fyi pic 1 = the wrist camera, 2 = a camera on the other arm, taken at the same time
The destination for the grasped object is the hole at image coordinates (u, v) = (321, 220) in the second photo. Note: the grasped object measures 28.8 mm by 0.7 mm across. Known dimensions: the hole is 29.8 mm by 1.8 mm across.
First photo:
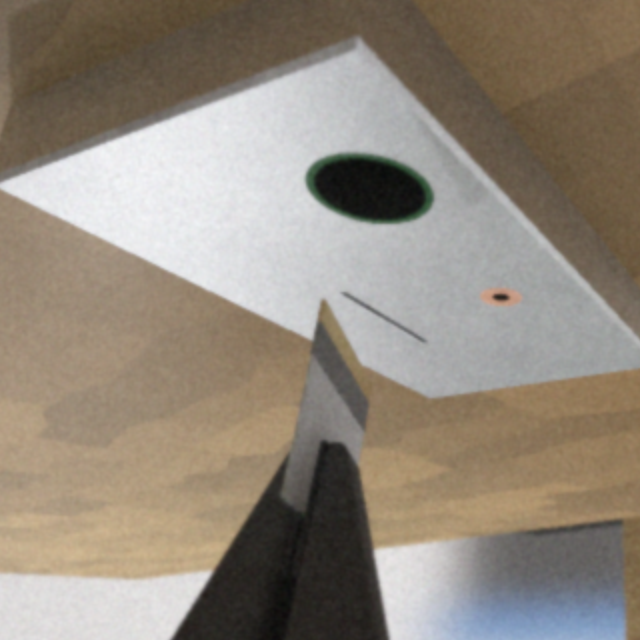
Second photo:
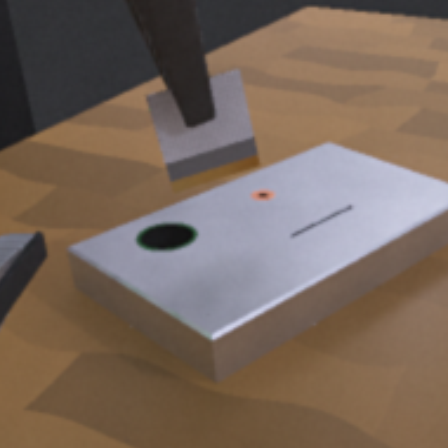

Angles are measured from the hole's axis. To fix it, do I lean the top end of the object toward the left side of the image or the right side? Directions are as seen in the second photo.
Right side
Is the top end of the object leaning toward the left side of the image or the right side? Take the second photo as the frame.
Left side
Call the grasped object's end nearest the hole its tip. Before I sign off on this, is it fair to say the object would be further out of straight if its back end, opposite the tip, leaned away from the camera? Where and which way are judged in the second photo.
No
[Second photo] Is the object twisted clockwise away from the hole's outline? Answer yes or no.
Yes
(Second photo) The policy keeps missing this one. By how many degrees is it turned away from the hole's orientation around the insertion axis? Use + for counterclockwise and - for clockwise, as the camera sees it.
-23°
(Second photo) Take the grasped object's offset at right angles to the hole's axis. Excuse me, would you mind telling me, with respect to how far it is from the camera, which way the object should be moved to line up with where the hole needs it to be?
Farther from the camera
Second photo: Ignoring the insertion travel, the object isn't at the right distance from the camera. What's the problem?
It's too close to the camera.
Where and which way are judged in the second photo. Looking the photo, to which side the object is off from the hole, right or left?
Left
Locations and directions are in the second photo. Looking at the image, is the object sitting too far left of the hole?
Yes
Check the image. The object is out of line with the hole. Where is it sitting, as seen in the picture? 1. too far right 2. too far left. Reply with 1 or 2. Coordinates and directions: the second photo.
2
